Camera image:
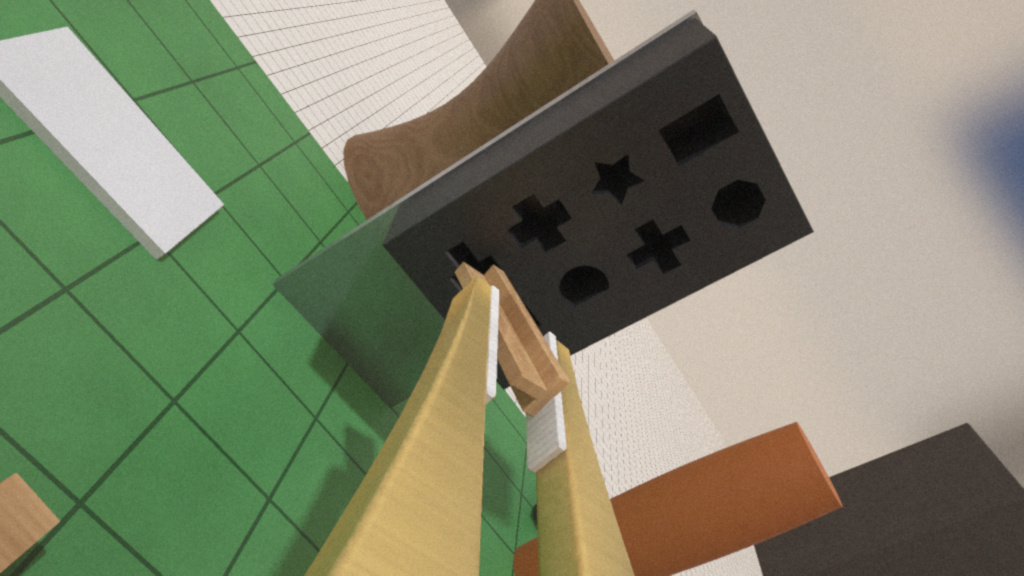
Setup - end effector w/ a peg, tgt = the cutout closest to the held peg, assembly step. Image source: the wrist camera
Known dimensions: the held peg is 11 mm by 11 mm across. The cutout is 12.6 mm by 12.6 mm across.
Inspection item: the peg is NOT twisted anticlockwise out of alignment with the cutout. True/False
False

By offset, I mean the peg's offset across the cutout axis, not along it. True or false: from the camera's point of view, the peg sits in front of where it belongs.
True

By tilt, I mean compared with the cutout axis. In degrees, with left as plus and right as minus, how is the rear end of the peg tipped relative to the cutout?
-19.8°

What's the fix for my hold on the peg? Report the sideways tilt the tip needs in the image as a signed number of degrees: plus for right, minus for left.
19.8°

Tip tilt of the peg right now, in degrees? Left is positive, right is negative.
+19.8°

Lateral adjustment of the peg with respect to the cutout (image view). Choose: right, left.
Left
